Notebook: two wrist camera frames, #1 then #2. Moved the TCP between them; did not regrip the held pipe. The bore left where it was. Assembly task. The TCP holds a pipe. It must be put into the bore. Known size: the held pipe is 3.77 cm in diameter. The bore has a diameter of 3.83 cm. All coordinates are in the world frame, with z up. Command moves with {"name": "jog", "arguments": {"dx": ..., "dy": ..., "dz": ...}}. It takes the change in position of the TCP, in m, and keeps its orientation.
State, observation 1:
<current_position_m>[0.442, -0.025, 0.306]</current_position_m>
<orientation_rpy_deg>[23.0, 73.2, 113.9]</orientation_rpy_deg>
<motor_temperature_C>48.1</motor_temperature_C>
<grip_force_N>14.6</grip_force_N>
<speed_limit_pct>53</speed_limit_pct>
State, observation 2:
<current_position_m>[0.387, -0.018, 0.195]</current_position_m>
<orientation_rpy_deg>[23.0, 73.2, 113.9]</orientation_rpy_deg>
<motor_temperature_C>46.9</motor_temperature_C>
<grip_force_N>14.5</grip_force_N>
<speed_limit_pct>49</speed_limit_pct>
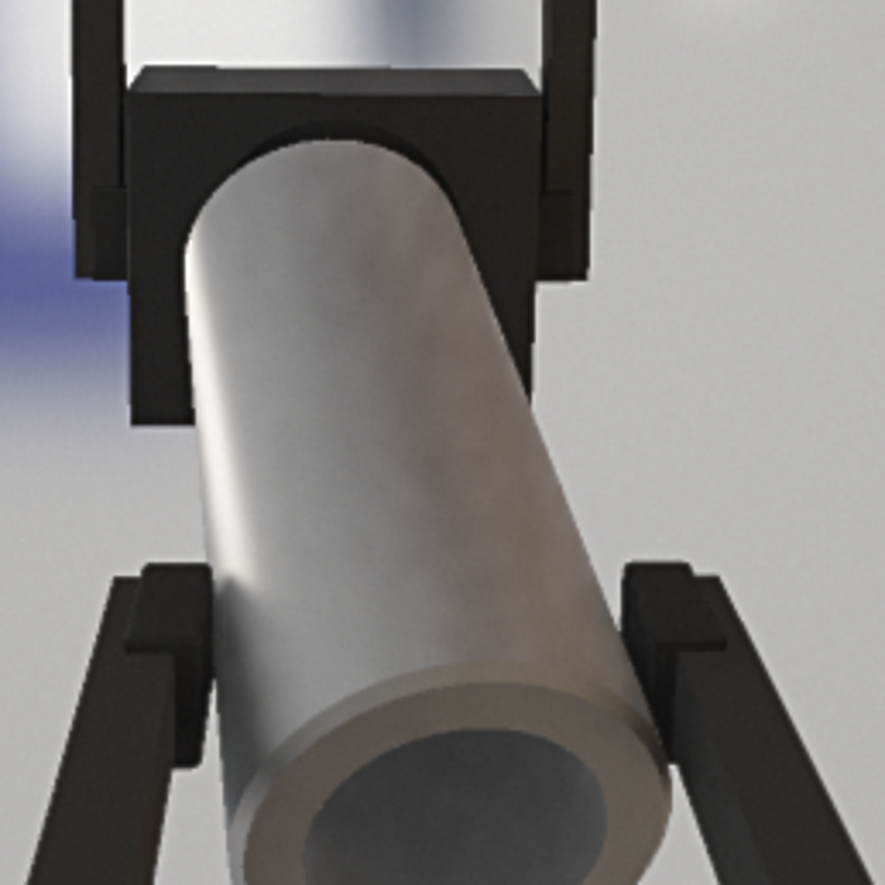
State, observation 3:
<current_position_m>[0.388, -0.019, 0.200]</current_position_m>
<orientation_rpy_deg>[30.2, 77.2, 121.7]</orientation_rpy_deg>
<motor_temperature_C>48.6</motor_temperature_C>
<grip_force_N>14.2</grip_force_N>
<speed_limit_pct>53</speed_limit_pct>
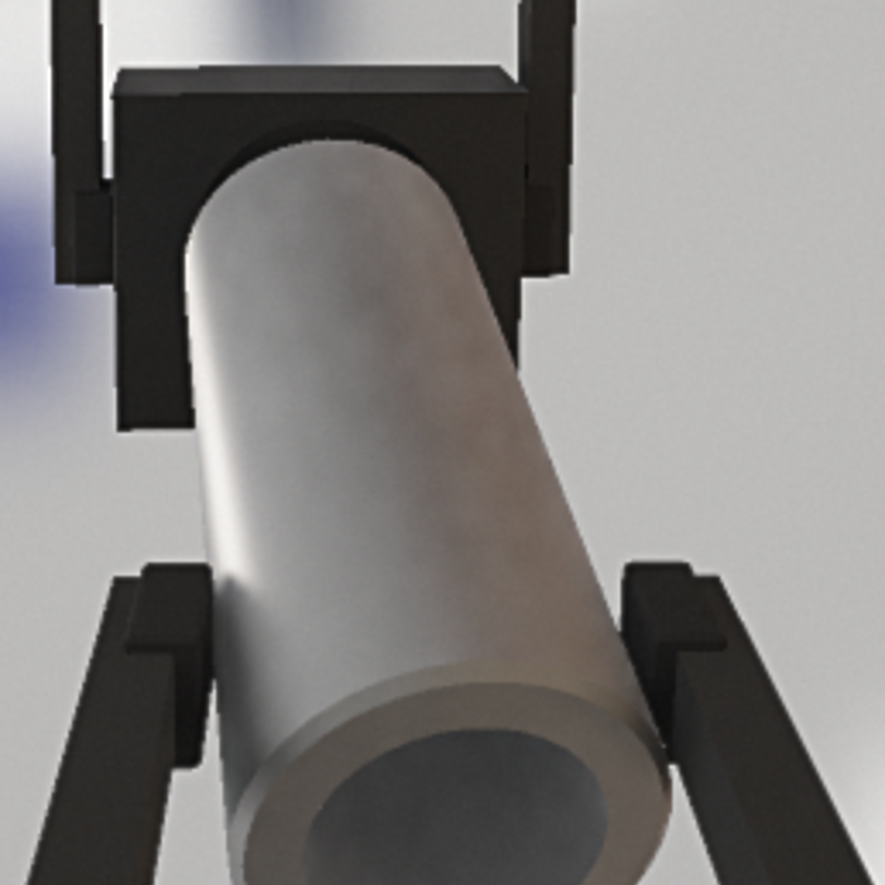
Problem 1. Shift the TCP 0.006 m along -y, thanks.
{"name": "jog", "arguments": {"dx": 0.000, "dy": -0.006, "dz": 0.000}}
